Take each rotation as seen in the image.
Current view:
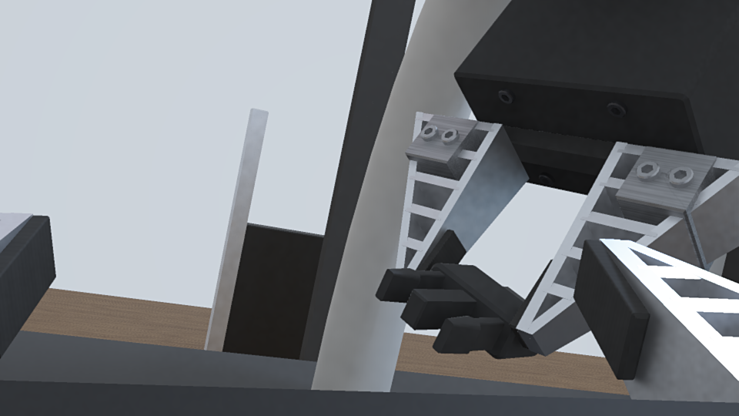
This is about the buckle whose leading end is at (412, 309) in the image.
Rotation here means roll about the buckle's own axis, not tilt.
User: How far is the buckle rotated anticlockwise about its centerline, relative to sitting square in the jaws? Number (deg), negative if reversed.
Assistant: -16
